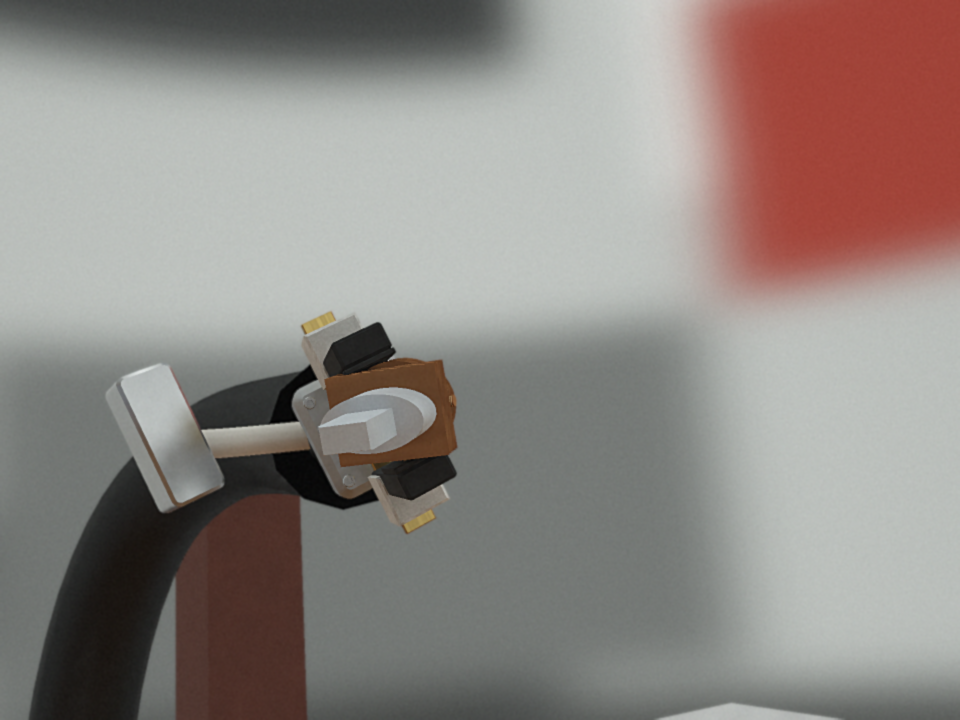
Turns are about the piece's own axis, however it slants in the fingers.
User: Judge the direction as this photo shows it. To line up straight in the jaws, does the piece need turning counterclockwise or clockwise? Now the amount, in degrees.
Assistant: 17.9° counterclockwise
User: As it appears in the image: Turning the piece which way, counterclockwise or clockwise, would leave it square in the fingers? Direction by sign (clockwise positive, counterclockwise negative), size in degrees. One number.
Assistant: -17.9
